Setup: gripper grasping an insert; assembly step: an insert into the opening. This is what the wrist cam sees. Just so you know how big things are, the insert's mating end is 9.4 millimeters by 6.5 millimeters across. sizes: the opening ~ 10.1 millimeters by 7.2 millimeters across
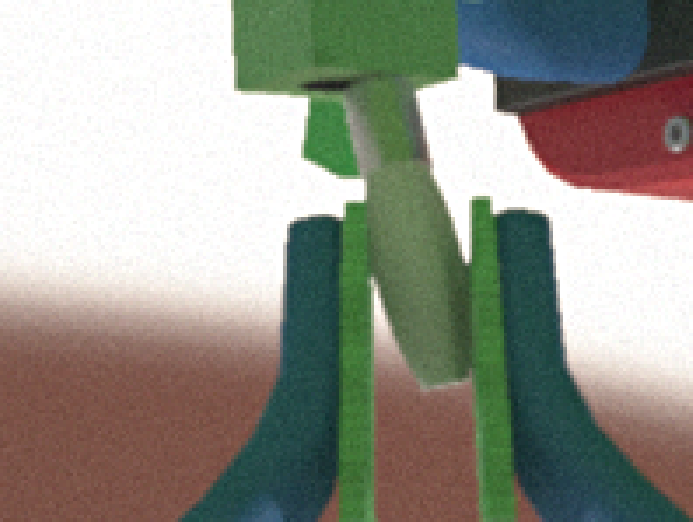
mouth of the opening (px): (346, 86)
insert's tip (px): (379, 88)
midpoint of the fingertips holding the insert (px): (419, 243)
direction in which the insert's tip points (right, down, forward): [-0.22, -0.96, 0.19]
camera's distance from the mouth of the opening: 14.2 cm
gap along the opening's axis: 0.8 mm
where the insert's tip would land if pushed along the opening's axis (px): (379, 81)

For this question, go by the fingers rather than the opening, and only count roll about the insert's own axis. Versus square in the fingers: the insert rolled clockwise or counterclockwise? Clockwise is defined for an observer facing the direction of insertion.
counterclockwise

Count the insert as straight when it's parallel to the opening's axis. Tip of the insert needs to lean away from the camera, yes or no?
No

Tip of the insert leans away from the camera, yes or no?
Yes

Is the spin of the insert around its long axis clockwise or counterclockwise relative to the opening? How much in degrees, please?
35 degrees clockwise

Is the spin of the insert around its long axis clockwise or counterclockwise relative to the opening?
clockwise

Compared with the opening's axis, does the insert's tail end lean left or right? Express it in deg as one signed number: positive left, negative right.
-9
